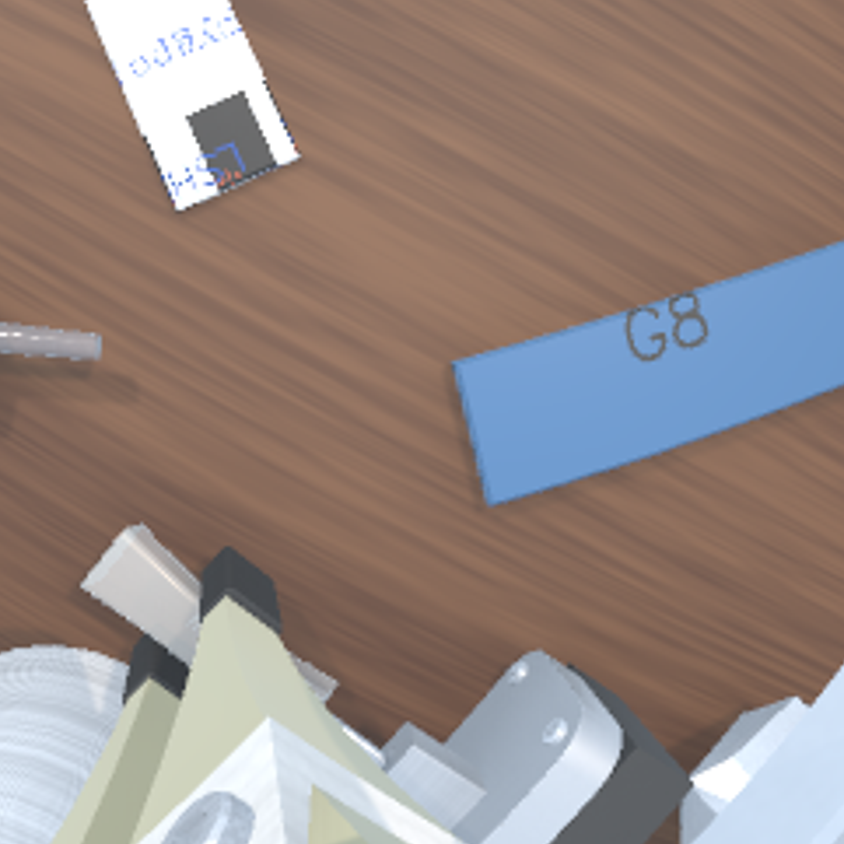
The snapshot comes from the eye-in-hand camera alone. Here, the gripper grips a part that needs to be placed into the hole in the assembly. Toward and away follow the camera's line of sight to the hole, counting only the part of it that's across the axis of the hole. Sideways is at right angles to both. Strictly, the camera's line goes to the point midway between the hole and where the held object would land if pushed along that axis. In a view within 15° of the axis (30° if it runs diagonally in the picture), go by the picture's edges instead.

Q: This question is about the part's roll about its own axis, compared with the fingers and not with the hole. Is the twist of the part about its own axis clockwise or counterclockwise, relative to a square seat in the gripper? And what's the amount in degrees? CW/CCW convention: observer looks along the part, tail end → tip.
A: Can't tell exactly from this view: somewhere between 11 degrees clockwise and 38 degrees counterclockwise. A closer look or another angle would help.
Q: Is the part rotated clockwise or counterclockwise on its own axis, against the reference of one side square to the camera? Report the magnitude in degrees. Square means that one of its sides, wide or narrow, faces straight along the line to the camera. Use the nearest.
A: Can't tell exactly from this view: somewhere between 50 degrees clockwise and 2 degrees clockwise. I'd look again from closer, or from another side.
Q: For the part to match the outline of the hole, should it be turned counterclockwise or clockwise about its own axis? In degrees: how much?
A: Unclear from this view: probably between 34 degrees clockwise and 15 degrees counterclockwise. A closer look or another angle would help.
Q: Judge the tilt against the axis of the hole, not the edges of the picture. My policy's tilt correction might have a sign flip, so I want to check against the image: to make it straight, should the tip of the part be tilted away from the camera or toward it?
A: The tip should be tilted away from the camera.
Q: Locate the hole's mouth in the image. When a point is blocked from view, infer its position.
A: (383, 761)
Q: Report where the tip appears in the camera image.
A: (378, 769)
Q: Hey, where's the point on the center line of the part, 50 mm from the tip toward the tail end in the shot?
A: (117, 559)
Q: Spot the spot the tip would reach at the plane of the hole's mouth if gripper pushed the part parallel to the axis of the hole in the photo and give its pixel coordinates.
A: (380, 770)
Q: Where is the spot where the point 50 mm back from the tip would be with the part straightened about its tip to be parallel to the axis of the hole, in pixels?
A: (100, 569)
